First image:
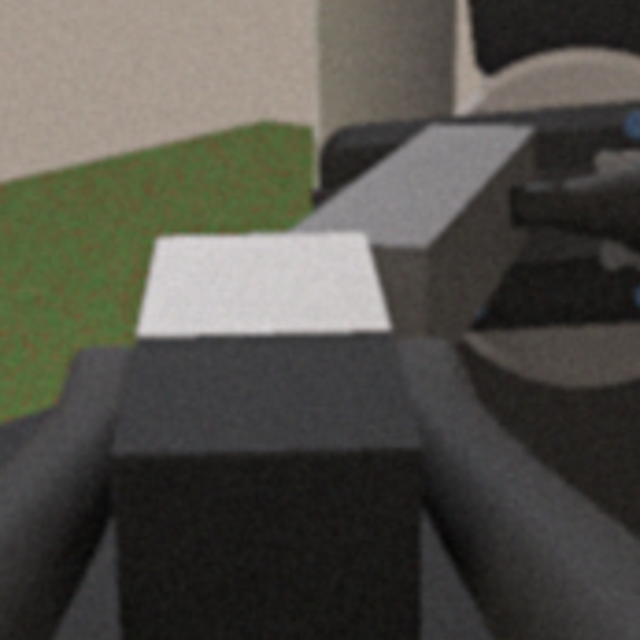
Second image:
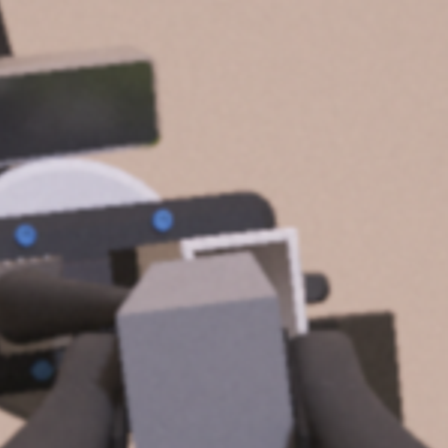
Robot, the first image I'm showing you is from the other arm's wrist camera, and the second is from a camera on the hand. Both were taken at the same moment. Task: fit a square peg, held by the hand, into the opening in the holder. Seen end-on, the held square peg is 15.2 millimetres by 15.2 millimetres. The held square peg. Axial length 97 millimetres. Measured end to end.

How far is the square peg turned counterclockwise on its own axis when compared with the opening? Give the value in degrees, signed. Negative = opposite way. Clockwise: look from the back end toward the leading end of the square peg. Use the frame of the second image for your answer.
1

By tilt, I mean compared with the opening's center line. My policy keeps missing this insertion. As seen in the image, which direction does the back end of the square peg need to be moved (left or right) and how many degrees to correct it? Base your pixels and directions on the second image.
Right, 14 degrees

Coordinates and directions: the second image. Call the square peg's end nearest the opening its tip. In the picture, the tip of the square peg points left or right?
right

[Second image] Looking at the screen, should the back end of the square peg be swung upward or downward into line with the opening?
upward

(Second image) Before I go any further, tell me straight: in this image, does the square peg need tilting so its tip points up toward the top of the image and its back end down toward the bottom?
No

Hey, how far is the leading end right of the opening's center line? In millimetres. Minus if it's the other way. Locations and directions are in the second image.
-8.6

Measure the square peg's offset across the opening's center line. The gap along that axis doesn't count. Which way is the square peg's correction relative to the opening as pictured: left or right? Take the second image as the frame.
Right

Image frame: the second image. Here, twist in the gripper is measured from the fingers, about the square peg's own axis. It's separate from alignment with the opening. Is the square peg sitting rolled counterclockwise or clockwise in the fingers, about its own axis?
counterclockwise

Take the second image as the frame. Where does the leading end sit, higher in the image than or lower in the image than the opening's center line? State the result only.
lower

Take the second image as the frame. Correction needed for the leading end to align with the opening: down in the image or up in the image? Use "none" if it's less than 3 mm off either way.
none

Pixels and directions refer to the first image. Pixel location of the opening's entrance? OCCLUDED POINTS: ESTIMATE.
(263, 333)

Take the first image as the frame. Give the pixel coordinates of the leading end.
(350, 318)

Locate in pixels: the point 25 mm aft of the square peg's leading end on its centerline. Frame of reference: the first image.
(395, 270)

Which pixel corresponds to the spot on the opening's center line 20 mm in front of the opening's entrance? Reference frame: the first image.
(262, 284)

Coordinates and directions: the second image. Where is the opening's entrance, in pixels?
(246, 294)

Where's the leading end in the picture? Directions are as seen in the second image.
(207, 305)

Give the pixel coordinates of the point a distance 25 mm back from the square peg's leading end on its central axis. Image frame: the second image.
(207, 319)

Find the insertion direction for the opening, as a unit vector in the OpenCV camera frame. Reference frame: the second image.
[-0.24, -0.03, 0.97]

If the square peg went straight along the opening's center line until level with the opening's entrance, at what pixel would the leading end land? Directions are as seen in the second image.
(194, 305)

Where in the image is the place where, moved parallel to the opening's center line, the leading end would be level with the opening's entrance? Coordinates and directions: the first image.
(354, 339)
